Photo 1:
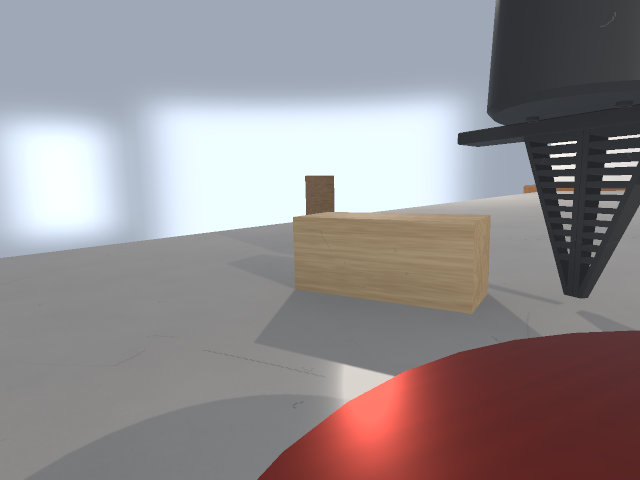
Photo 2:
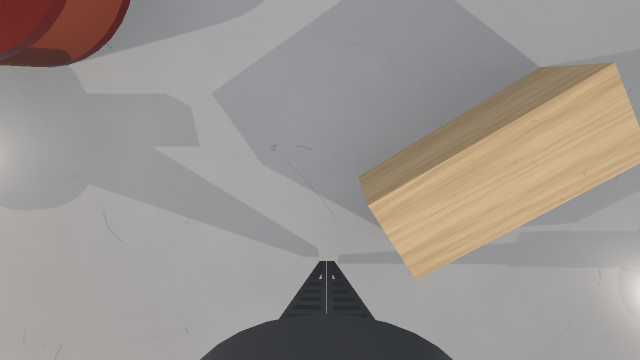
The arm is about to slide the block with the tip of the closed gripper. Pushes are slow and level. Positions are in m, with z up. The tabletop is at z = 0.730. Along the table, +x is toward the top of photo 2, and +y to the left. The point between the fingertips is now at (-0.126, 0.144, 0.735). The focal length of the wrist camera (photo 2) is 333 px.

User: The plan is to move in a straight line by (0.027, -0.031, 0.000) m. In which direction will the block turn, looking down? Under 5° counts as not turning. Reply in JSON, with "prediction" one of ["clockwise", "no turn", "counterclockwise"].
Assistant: {"prediction": "no turn"}
